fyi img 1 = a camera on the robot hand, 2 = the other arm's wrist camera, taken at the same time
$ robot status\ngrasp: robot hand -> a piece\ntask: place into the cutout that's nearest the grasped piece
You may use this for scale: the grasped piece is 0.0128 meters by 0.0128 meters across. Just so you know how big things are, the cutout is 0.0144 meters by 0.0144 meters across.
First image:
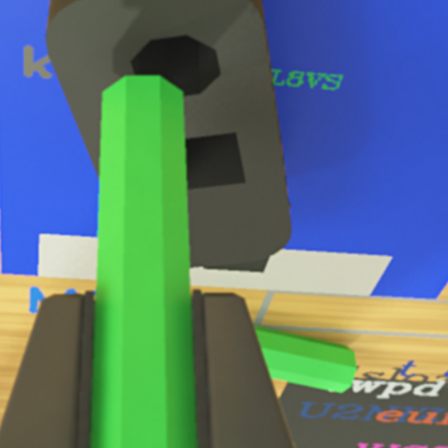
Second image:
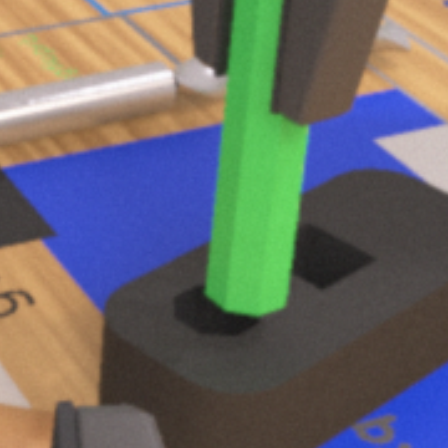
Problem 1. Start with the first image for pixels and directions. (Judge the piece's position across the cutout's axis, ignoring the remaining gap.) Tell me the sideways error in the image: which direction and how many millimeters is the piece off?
Left, 5 mm
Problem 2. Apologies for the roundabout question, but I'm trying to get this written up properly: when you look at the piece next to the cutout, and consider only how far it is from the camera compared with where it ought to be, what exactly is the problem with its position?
It's too far from the camera
